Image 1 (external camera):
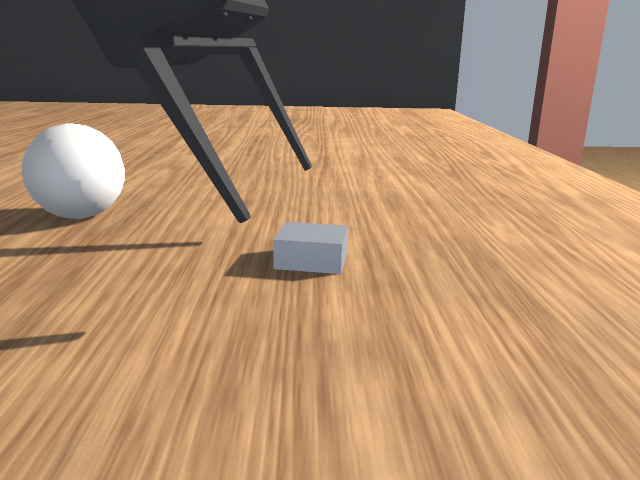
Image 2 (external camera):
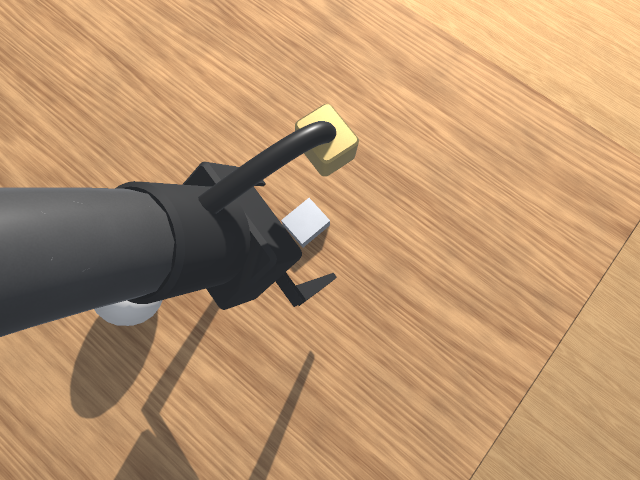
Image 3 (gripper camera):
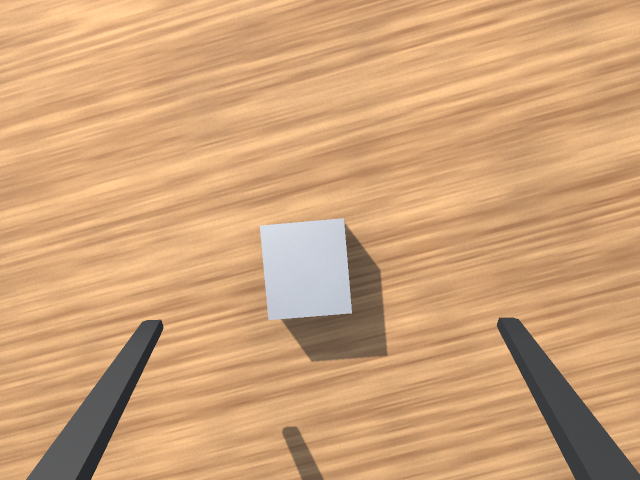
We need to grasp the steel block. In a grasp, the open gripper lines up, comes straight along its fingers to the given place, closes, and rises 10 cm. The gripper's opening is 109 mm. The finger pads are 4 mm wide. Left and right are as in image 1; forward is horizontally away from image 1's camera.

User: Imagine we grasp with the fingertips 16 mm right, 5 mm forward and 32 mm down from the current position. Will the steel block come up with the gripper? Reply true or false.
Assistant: true
